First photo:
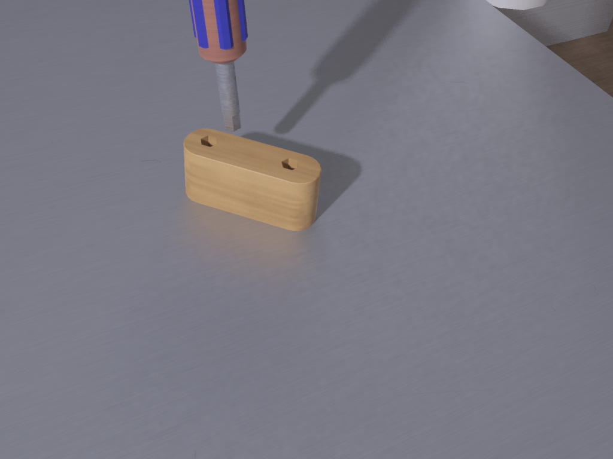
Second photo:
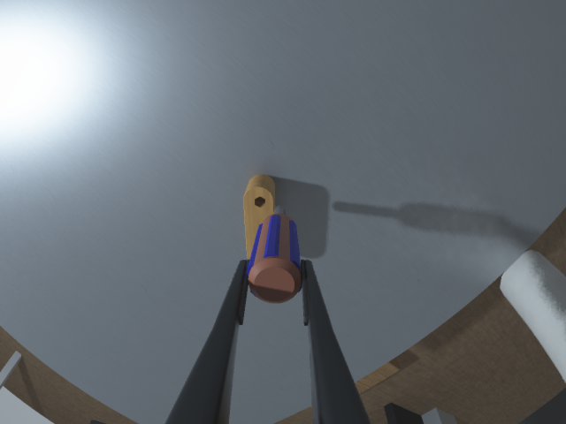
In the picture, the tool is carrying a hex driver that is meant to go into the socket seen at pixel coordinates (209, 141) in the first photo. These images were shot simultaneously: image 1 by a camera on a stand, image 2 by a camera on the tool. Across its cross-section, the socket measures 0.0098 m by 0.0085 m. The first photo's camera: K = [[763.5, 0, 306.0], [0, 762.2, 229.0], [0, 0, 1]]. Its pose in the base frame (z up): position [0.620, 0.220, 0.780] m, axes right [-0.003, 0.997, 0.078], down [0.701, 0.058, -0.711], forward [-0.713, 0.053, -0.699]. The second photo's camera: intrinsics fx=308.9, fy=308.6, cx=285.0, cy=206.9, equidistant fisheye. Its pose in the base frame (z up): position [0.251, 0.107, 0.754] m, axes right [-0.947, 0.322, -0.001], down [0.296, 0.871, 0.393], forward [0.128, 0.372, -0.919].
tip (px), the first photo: [233, 127]
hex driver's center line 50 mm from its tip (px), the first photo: [222, 43]
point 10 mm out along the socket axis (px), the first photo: [209, 125]
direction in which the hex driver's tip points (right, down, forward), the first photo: [0.04, 0.74, 0.67]
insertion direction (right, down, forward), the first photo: [-0.08, 0.71, 0.70]
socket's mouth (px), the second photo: [260, 202]
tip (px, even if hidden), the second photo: [279, 210]
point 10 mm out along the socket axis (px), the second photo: [259, 207]
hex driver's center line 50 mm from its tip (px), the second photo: [278, 232]
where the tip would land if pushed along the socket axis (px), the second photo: [279, 210]
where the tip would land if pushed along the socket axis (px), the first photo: [233, 128]
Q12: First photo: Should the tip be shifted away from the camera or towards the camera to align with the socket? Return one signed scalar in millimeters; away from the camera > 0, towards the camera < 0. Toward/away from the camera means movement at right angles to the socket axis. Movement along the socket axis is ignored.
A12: -11.5
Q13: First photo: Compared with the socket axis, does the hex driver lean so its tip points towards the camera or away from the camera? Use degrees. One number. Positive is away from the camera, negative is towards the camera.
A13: -3
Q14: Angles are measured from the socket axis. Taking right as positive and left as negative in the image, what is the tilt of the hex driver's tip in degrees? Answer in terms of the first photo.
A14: 7°
